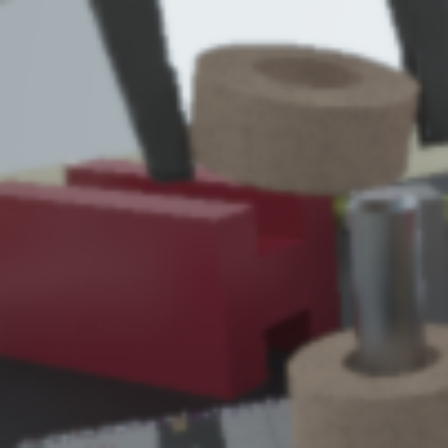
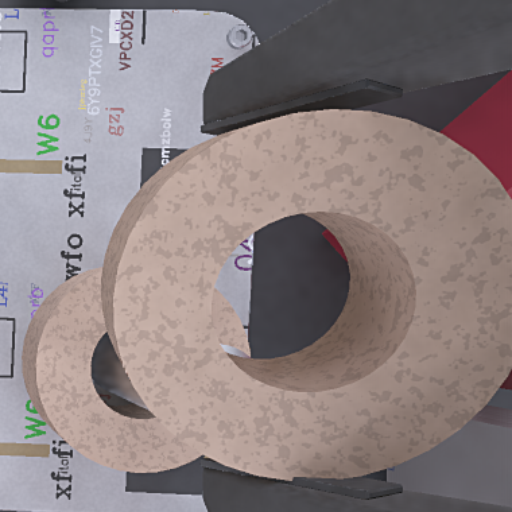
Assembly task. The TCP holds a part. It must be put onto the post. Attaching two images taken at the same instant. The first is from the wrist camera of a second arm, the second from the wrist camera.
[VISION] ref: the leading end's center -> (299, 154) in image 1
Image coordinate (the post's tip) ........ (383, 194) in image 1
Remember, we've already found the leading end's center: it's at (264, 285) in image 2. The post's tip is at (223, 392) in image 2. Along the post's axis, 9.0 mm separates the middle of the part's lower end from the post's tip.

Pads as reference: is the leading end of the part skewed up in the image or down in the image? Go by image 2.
Up
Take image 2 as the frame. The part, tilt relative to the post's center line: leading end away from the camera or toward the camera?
Away
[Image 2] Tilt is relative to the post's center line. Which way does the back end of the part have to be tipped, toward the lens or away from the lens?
Away from the lens
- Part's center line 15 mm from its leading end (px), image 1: (308, 76)
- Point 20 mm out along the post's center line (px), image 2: (304, 417)
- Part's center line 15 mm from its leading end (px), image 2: (307, 302)
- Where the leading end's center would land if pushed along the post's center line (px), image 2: (230, 285)
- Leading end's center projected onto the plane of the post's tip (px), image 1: (302, 202)
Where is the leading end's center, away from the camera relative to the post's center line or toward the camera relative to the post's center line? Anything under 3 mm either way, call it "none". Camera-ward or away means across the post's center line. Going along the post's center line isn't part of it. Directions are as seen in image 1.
none
